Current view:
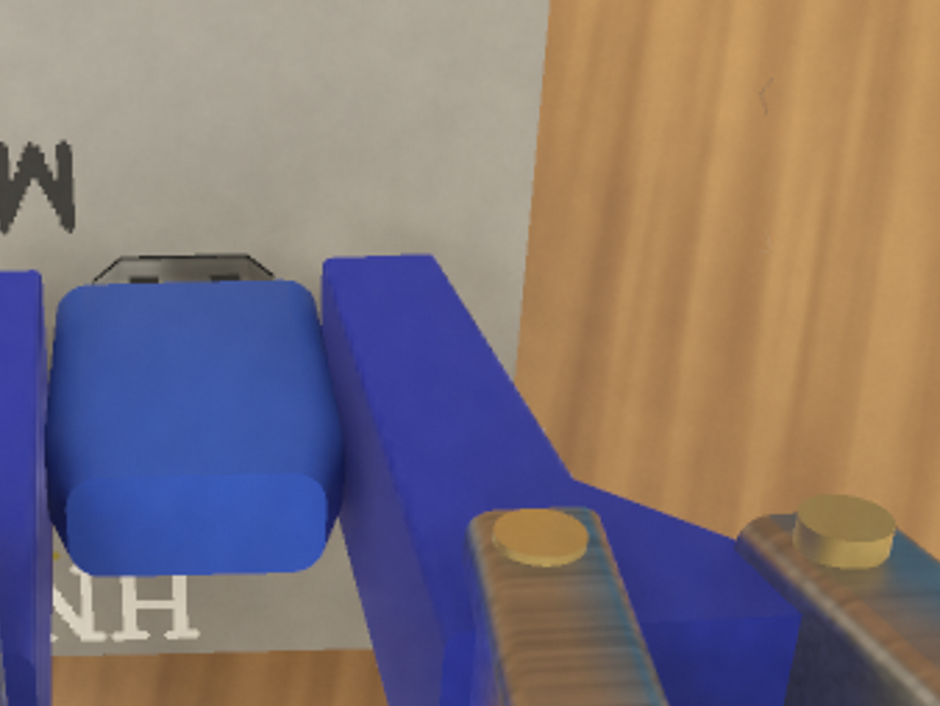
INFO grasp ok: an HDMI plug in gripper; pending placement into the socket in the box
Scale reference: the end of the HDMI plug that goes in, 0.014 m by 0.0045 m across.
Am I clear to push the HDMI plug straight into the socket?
Yes. It's lined up and straight, so guide it straight in.
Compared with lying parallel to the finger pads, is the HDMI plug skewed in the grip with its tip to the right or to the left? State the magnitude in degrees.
2 deg right
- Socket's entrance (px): (184, 283)
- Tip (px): (184, 283)
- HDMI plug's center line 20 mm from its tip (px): (190, 401)
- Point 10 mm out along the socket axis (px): (186, 338)
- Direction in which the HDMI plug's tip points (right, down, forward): [-0.01, -0.52, 0.85]
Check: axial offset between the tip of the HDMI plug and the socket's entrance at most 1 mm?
Yes
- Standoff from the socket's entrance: 0.2 mm
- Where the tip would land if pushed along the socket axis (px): (184, 283)
